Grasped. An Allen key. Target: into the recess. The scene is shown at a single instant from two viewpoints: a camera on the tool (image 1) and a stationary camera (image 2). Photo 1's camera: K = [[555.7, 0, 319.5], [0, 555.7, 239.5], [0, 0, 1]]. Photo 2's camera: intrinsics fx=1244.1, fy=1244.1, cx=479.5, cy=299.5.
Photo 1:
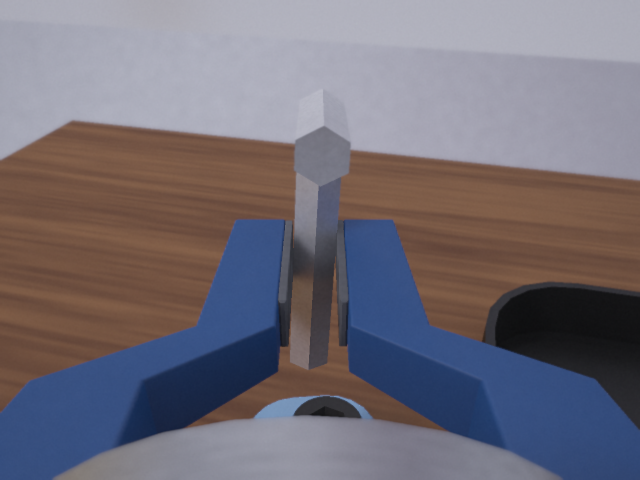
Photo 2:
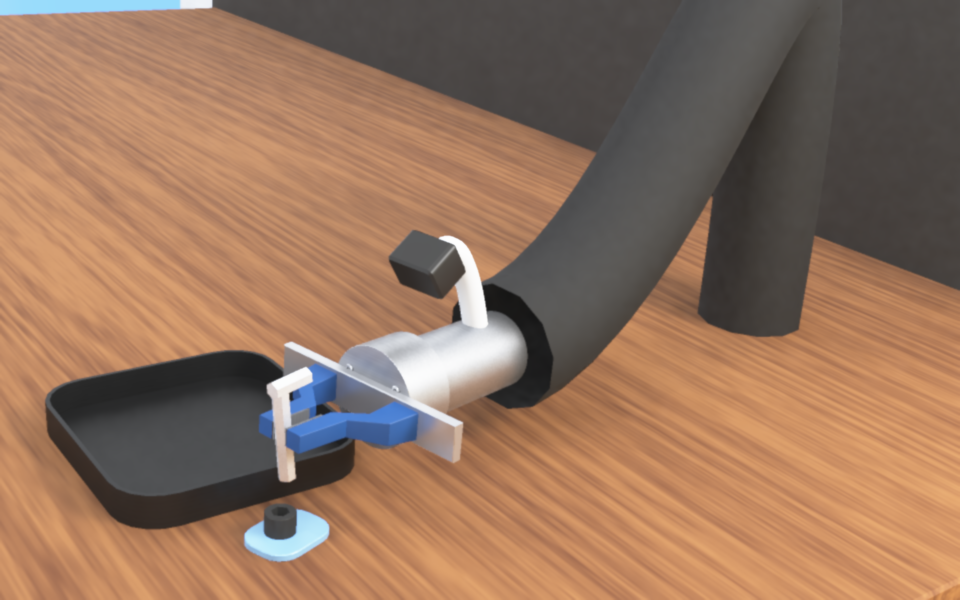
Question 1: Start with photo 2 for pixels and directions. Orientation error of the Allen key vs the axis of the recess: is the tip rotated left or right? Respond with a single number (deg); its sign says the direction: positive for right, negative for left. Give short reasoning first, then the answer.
Tip at (287, 478)
50 mm back along its center line: (279, 388)
If it were straight, that would be at (288, 387)
The difference has a component of 8.5 px left
At about 2.1 px/mm, that's 8.5 / 2.1 = 4.0 mm
Its tail end leans asin(4.0 / 50) = 5° that way, so its tip points right
So: 5

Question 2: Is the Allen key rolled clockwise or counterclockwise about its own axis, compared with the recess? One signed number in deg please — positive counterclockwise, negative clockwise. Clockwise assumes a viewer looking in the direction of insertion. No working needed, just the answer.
-6

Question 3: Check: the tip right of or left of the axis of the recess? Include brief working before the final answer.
Tip at (287, 478), recess at (280, 511)
Gap along the axis ≈ 20.7 mm
Pushed straight in, it lands at (286, 514)
Its miss has a component of 6.4 px right
Scale that way ≈ 2.01 px/mm
Offset = 6.4 / 2.01 = 3.2 mm
So: right

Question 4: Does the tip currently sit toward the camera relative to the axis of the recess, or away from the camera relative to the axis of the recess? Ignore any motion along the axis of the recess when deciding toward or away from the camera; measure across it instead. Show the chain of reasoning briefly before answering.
Photo 2: tip at (287, 478), recess at (280, 511)
Photo 1: tip at (308, 357), recess at (327, 422)
Let g be the gap along the axis, d the offset away from photo 2's camera, and s the offset to the right in photo 2
s ≈ 3.2 mm
In photo 2 it looks 16.1 mm out along the axis: 0.85 g + 0.52 d = 16.1
In photo 1 it looks 12.7 mm out along the axis: 0.64 g - 0.49 d - 0.59 s = 12.7
Solving: g = 20.7 mm, d = -2.8 mm
So: toward

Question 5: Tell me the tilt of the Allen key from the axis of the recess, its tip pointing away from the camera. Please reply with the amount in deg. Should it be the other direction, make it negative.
1

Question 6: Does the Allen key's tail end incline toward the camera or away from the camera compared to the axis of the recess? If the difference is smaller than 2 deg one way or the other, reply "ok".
ok

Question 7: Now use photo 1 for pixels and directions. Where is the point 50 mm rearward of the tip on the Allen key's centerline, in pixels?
(321, 122)

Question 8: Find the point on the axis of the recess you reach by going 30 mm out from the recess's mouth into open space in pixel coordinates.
(329, 322)

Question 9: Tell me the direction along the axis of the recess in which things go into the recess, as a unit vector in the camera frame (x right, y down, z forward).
[-0.01, 0.85, 0.53]

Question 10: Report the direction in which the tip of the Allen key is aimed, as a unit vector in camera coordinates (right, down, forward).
[-0.05, 0.88, 0.47]

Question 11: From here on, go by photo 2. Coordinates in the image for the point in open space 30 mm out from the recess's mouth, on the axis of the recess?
(280, 459)

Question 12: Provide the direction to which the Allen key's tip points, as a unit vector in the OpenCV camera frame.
[0.01, 0.92, 0.39]

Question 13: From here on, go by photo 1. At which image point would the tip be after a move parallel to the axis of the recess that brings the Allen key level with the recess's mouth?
(308, 424)

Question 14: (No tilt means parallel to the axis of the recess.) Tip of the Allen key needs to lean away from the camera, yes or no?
Yes

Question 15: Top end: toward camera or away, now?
away
